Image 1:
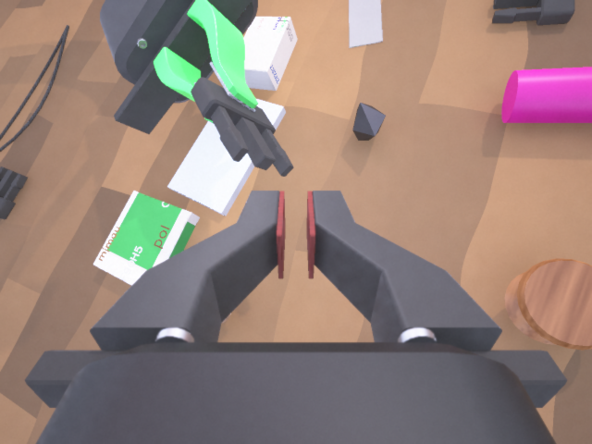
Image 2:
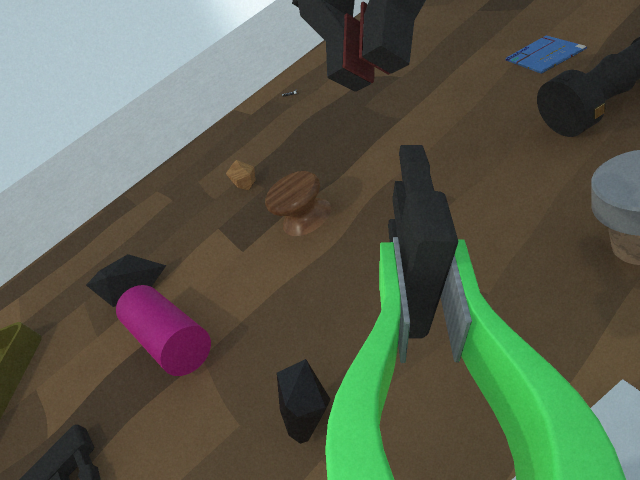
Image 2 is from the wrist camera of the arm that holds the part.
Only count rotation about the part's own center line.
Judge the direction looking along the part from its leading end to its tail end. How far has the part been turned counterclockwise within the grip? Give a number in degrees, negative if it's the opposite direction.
5
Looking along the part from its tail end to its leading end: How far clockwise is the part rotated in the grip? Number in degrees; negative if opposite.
5
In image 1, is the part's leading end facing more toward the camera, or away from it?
Toward
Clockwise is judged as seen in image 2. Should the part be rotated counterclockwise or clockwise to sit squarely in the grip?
Counterclockwise
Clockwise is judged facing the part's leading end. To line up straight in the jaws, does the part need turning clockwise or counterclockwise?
Clockwise
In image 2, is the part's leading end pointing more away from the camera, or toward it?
Away
